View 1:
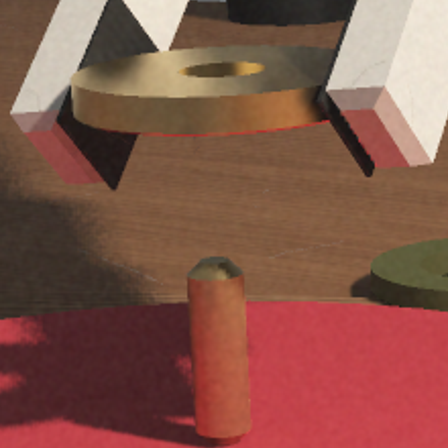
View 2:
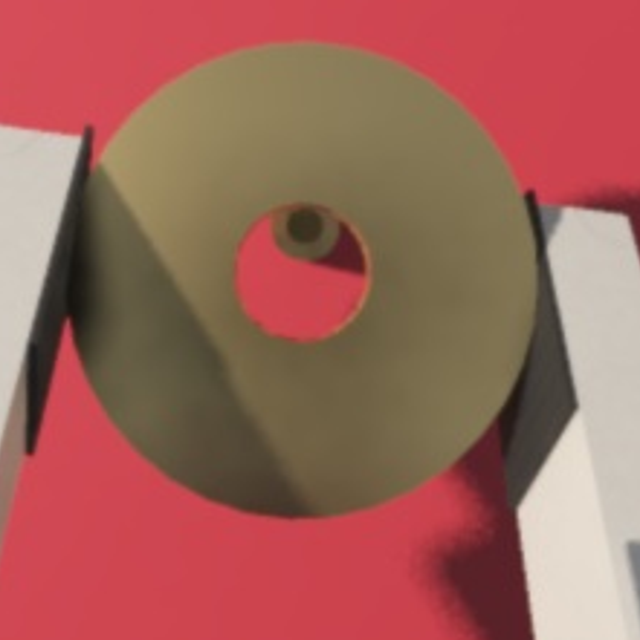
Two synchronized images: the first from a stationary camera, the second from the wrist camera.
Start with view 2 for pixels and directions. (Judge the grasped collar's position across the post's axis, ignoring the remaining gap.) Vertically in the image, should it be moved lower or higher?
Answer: Higher

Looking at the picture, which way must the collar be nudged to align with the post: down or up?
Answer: Up

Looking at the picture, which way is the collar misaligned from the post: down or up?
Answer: Down
